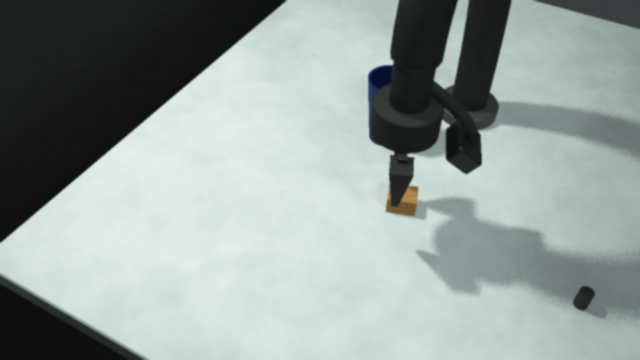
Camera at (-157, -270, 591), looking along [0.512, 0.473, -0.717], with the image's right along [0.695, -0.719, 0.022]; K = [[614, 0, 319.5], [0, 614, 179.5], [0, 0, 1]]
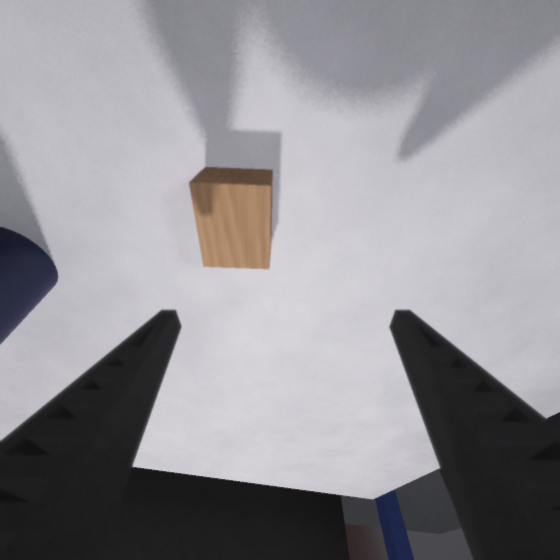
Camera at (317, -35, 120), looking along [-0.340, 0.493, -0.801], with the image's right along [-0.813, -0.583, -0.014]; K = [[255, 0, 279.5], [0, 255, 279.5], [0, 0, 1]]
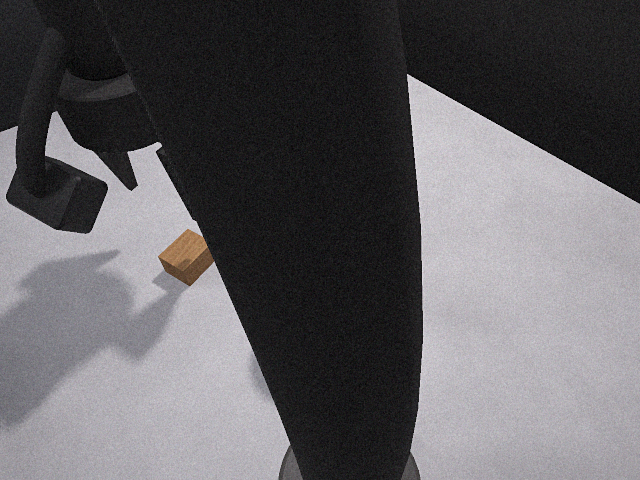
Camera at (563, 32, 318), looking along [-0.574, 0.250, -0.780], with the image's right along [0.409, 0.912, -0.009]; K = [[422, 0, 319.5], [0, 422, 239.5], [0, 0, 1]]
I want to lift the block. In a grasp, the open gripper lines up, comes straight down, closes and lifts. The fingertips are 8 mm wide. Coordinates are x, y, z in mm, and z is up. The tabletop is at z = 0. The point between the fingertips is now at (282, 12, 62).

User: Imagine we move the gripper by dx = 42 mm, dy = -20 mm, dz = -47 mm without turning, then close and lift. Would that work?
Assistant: No.
